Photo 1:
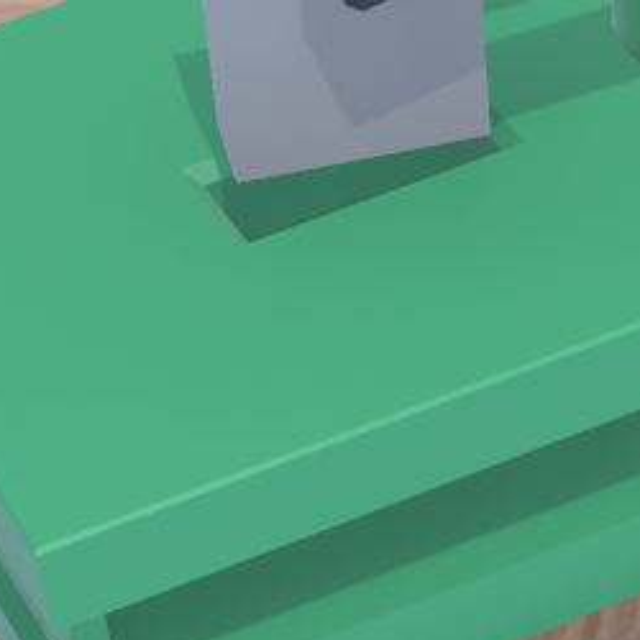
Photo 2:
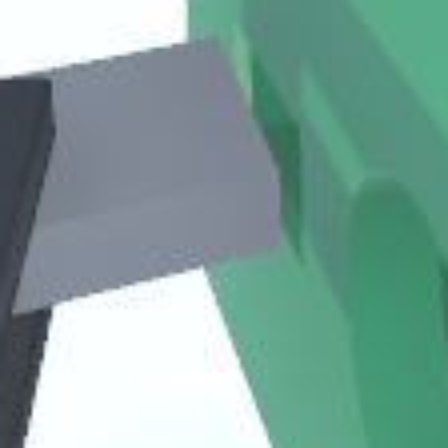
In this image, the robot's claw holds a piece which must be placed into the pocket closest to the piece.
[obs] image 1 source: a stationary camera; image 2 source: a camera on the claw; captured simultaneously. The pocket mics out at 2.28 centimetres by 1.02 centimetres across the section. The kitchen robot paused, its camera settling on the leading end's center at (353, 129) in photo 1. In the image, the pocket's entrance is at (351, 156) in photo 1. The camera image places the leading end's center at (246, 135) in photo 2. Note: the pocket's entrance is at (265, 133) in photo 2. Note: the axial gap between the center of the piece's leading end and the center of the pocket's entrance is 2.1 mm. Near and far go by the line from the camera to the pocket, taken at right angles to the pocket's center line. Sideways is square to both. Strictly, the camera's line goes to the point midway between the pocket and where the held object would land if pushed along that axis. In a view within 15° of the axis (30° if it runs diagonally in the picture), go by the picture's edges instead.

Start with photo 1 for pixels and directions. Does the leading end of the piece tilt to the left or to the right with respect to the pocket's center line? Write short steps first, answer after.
Leading end at (353, 129)
10 mm back along its center line: (343, 26)
If it were straight, that would be at (337, 25)
The difference has a component of 5.9 px to the right
At about 12.51 px/mm, that's 5.9 / 12.51 = 0.5 mm
Its tail end leans asin(0.5 / 10) = 3° that way, so its leading end points to the left
Answer: Left
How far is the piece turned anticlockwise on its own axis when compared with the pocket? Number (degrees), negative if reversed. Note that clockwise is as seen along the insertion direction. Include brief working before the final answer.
Across its leading end, its midline runs from (226, 153) to (478, 105)
Matched to the pocket, that would run from (234, 168) to (469, 91)
So it's rolled about 12° clockwise
Answer: -12
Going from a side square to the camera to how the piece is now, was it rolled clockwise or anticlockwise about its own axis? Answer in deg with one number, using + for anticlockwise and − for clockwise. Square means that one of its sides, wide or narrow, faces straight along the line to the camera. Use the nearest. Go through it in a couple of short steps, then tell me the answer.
Across its leading end, its midline runs from (226, 153) to (478, 105)
Square to the camera, that would run from (224, 142) to (481, 117)
So it's rolled about 9° anticlockwise
Answer: 9
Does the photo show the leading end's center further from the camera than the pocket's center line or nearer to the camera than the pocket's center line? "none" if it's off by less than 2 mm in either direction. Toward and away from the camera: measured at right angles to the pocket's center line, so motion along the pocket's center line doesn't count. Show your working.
Photo 1: leading end at (353, 129), pocket at (351, 156)
Photo 2: leading end at (246, 135), pocket at (265, 133)
Let g be the gap along the axis, d the offset away from photo 1's camera, and s the offset to the right in photo 1
s ≈ 0.5 mm
In photo 1 it looks 2.1 mm out along the axis: 0.83 g + 0.56 d = 2.1
In photo 2 it looks 1.8 mm out along the axis: 0.98 g - 0.16 d - 0.15 s = 1.8
Solving: g = 2.0 mm, d = 0.7 mm
Answer: none
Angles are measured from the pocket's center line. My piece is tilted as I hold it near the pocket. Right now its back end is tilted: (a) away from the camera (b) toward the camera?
b
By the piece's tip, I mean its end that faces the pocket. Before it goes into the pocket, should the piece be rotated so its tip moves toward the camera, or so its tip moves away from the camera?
It should be rotated so its tip moves toward the camera.
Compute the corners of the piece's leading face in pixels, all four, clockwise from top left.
(217, 124), (466, 77), (490, 134), (236, 183)
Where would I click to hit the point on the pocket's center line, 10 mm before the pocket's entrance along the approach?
(335, 52)
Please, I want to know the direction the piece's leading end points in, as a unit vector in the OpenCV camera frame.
[0.08, 0.72, 0.69]
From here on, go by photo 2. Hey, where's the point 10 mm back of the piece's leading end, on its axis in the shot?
(143, 158)
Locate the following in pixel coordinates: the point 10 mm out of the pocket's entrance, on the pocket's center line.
(163, 150)
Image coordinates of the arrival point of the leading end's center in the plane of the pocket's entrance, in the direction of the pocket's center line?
(267, 132)
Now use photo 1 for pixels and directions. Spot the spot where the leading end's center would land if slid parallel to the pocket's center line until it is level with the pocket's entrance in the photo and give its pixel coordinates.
(356, 150)
